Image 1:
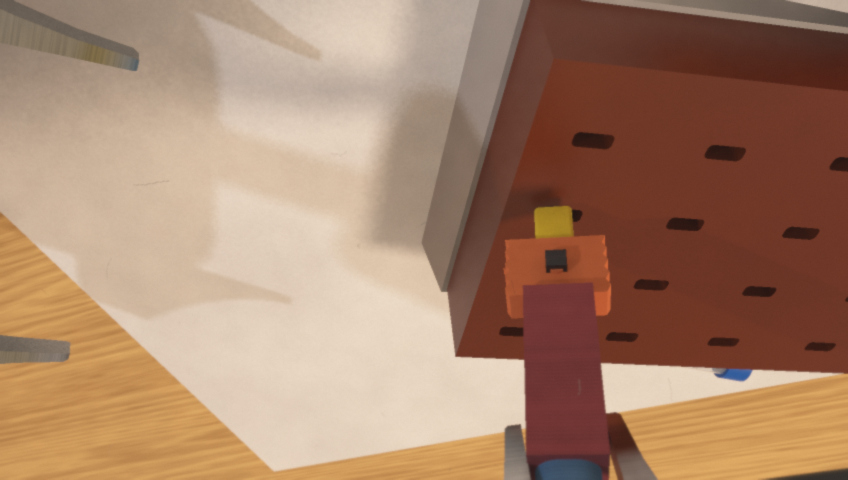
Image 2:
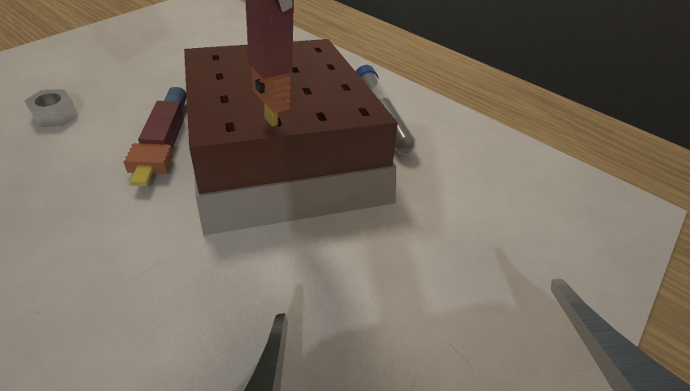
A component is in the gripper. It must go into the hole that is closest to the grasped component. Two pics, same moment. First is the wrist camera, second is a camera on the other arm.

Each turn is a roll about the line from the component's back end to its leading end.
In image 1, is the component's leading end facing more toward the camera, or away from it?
away
